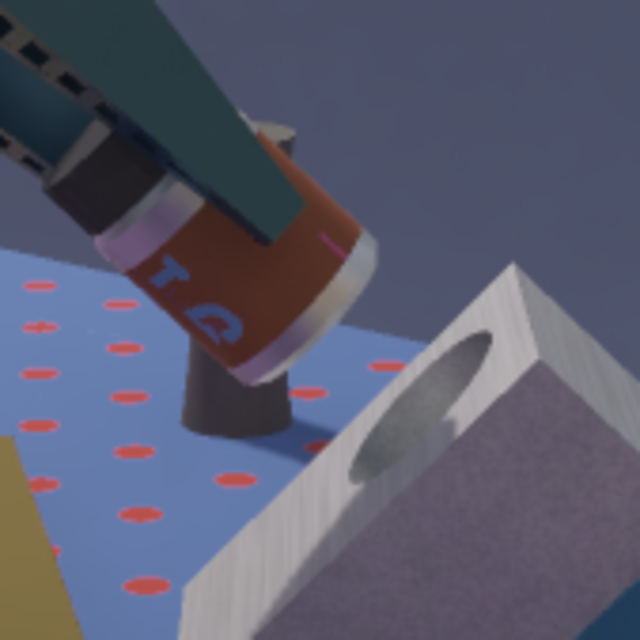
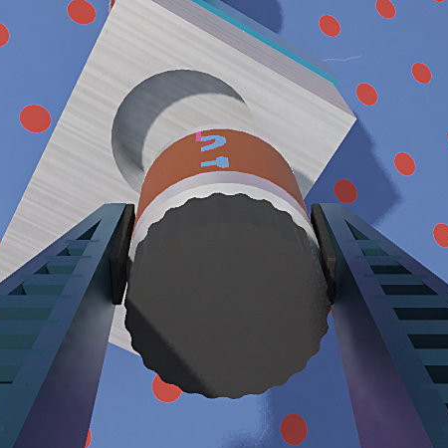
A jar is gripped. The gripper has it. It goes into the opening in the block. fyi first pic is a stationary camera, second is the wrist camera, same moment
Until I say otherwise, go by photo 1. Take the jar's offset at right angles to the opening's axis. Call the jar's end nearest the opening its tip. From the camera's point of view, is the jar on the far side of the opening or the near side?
The near side
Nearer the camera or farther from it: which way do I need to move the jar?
Farther from it.
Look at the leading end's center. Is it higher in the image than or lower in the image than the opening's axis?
Lower
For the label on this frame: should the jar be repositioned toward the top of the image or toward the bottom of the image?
Top
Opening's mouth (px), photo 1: (419, 406)
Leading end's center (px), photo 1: (316, 318)
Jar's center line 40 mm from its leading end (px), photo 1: (154, 166)
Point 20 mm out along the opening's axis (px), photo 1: (341, 334)
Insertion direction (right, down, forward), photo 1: [0.72, 0.67, 0.19]
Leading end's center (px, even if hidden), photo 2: (219, 196)
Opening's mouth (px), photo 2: (184, 142)
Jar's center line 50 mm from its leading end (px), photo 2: (227, 310)
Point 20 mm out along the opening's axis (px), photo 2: (181, 168)
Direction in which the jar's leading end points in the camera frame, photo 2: [-0.03, -0.43, 0.90]
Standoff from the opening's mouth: 27.3 mm
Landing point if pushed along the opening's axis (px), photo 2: (218, 157)
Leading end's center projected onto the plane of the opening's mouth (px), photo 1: (424, 419)
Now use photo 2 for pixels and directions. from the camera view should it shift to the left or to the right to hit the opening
to the left
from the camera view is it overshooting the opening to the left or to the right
to the right
